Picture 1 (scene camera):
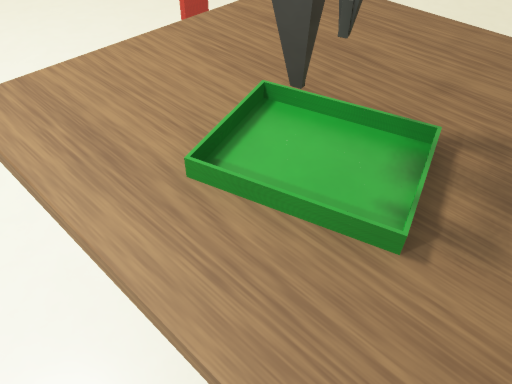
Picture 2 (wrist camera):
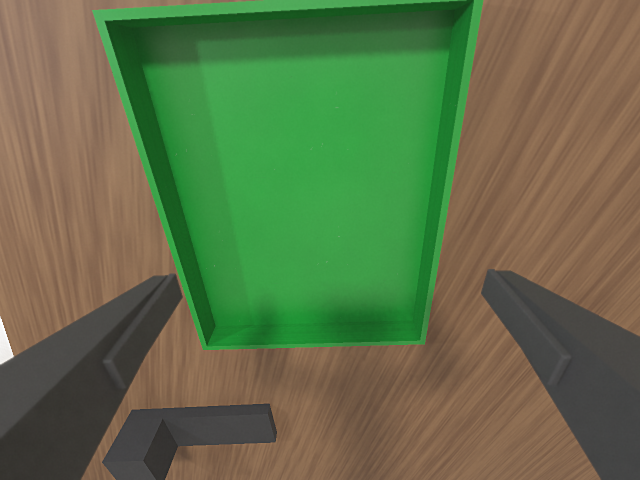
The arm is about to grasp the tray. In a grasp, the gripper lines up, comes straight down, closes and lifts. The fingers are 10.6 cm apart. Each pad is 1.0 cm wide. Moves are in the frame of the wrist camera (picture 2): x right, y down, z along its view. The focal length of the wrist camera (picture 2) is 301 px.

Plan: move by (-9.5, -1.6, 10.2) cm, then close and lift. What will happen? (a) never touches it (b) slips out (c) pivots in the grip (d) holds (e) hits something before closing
d

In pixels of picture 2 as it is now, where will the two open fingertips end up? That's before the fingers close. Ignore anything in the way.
(110, 240) and (263, 237)

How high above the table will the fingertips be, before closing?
0.7 cm

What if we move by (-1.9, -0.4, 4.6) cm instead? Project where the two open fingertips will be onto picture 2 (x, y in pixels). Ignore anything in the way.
(185, 263) and (395, 260)

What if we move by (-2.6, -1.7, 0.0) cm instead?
(105, 237) and (407, 232)

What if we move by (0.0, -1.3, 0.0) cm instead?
(180, 247) and (483, 242)

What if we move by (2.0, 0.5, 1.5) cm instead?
(246, 292) and (513, 289)

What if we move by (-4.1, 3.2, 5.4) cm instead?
(149, 330) and (349, 328)

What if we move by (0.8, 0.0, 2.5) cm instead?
(224, 276) and (469, 273)

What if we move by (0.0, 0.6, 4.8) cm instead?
(223, 282) and (432, 279)
